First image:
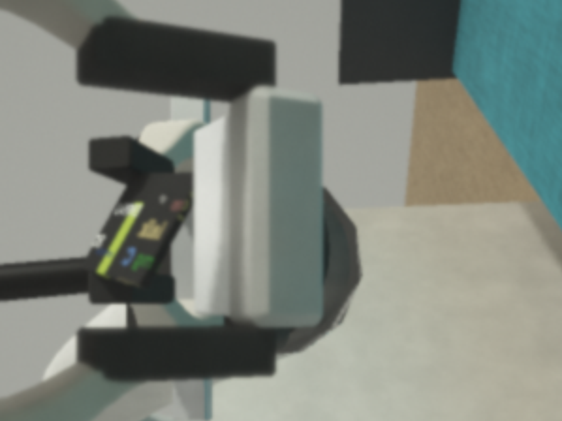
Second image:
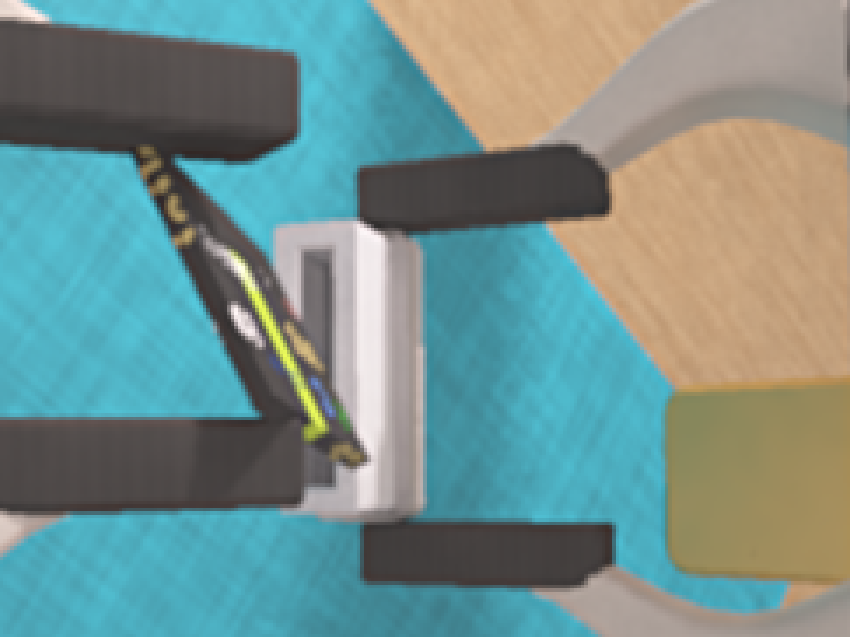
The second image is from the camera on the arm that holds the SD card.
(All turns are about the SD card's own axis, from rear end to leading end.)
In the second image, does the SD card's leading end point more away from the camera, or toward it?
Away

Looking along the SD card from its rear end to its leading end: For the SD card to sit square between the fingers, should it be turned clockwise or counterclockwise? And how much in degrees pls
28° clockwise
